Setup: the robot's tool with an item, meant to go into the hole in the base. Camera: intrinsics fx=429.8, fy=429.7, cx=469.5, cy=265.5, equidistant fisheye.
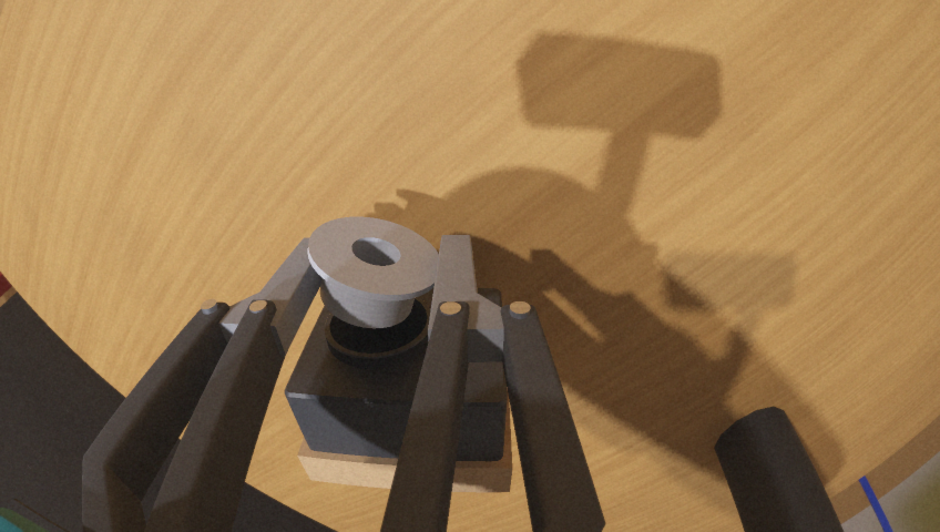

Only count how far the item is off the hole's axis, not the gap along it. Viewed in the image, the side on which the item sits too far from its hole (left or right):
Left

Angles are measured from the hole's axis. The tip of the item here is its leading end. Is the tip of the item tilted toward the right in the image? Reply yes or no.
no

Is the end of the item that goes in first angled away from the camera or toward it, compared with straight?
away

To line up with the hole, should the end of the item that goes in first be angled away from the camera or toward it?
toward

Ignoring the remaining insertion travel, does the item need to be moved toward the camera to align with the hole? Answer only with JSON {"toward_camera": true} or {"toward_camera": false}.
{"toward_camera": false}

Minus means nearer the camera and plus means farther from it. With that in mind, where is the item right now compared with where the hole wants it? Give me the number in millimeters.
-5 mm

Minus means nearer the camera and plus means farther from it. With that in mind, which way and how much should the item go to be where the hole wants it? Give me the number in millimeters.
+5 mm
